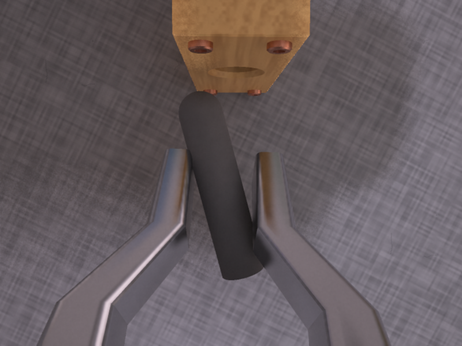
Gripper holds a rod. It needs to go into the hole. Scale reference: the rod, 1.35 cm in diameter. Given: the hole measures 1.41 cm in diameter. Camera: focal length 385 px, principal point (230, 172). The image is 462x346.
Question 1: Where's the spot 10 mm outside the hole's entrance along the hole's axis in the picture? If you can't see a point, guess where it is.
(236, 106)

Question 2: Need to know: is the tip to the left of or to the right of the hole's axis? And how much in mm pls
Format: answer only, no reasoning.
left, 12.4 mm

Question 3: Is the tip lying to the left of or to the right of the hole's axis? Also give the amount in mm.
left, 12.4 mm

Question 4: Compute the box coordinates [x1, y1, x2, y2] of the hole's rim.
[213, 67, 259, 77]

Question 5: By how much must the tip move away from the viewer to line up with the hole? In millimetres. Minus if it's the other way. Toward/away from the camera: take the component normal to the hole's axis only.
+0.8

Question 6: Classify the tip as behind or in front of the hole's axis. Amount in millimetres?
in front, 0.8 mm

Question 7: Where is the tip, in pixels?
(195, 92)

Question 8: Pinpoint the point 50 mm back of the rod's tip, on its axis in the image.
(237, 249)

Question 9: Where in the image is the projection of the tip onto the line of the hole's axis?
(236, 92)

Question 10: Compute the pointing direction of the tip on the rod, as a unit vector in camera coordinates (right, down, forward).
[-0.26, -0.96, -0.08]

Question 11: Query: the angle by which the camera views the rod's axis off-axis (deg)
82 deg

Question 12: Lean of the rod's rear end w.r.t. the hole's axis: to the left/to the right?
right

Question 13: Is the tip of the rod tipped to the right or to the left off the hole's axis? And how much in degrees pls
left, 15 deg

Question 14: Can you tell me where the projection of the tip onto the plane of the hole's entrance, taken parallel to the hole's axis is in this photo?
(194, 72)

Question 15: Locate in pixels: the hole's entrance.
(236, 72)
